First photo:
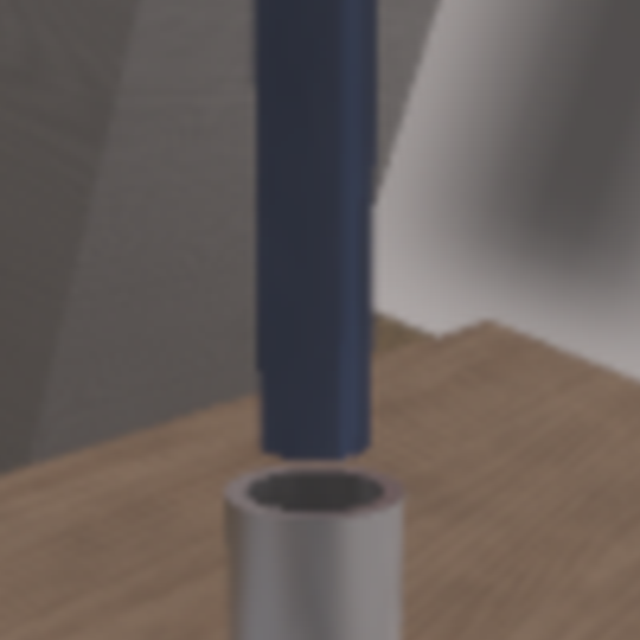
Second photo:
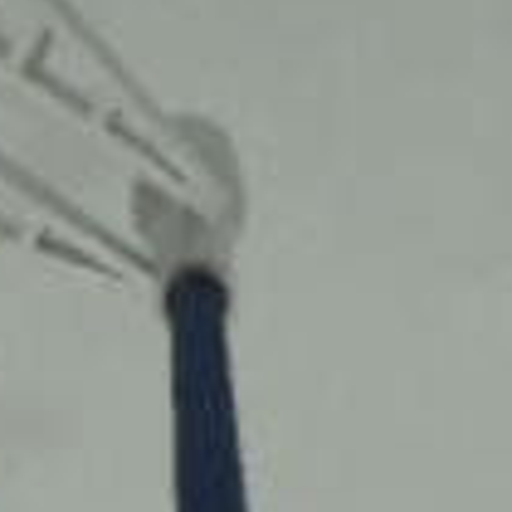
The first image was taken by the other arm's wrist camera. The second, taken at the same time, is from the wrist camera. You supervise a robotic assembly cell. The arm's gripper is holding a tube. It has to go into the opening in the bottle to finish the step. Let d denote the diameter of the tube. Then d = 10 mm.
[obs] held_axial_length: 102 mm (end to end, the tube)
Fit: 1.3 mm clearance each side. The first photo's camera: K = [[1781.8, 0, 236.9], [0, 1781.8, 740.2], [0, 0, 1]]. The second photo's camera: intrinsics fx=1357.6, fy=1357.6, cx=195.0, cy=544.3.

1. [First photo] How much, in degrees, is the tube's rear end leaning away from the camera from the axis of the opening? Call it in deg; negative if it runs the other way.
0.0
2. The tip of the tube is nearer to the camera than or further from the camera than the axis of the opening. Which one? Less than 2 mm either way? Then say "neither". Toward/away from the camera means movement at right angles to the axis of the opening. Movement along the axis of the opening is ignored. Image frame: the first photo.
neither
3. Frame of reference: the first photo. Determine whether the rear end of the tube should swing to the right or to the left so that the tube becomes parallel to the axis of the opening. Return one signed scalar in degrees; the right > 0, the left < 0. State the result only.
0.0
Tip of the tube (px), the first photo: (314, 445)
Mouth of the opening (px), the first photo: (314, 490)
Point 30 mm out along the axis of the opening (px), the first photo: (315, 141)
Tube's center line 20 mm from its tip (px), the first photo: (315, 213)
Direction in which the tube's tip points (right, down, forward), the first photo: [0.02, 0.90, 0.44]
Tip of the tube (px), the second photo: (196, 310)
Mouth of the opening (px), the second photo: (196, 302)
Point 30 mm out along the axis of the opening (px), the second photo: (200, 368)
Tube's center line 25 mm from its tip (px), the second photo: (200, 366)
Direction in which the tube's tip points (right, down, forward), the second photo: [-0.03, -0.52, 0.86]
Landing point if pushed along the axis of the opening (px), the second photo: (196, 302)
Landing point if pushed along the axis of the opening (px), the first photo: (314, 490)
